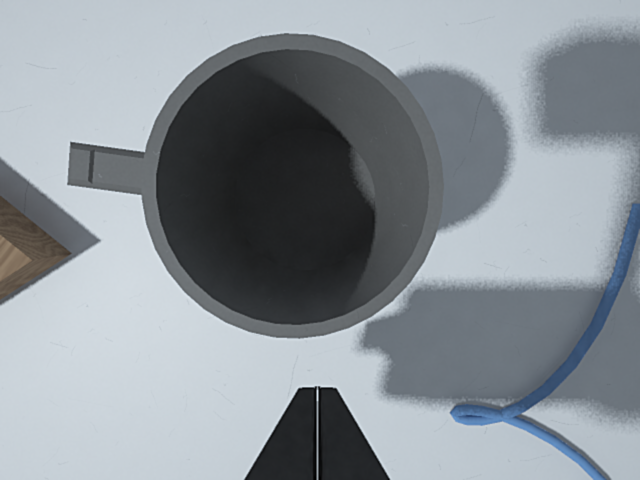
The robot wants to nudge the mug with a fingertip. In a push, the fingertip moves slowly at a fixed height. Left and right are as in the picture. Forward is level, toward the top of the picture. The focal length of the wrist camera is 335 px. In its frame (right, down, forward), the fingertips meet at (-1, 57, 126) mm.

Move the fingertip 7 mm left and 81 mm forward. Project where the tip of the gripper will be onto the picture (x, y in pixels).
(296, 172)

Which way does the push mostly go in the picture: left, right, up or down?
up

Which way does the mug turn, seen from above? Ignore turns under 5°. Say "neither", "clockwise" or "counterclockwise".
counterclockwise
